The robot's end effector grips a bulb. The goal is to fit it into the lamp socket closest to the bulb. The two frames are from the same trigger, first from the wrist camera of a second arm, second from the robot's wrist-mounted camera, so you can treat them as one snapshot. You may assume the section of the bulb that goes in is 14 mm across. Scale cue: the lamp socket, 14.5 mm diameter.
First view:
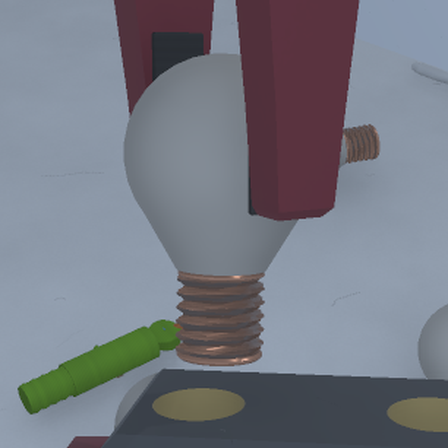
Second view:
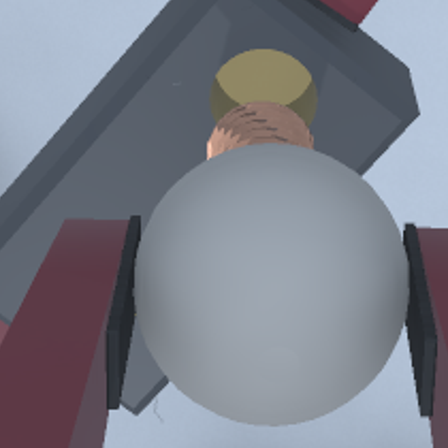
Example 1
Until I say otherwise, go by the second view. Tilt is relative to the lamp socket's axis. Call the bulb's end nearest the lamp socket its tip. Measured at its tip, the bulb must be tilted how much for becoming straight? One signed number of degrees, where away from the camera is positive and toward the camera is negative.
+4°

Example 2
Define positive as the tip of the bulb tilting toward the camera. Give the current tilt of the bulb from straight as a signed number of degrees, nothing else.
4

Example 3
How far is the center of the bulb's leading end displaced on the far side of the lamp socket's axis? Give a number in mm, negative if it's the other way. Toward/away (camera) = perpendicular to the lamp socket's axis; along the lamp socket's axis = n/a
3.6

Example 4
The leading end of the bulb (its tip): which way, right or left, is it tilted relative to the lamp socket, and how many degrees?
Left, 3°

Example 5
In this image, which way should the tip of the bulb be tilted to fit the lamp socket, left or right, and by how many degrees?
Right, 3 degrees
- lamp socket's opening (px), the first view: [198, 403]
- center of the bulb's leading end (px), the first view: [219, 356]
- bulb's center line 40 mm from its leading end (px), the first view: [225, 99]
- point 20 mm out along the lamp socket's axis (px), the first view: [196, 280]
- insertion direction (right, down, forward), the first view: [-0.01, 0.97, 0.22]
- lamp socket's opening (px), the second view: [263, 99]
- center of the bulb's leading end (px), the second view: [260, 146]
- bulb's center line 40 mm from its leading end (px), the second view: [275, 326]
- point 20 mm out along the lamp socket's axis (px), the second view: [262, 162]
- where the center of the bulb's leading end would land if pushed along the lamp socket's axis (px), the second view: [261, 124]
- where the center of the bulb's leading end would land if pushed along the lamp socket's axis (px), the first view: [219, 400]
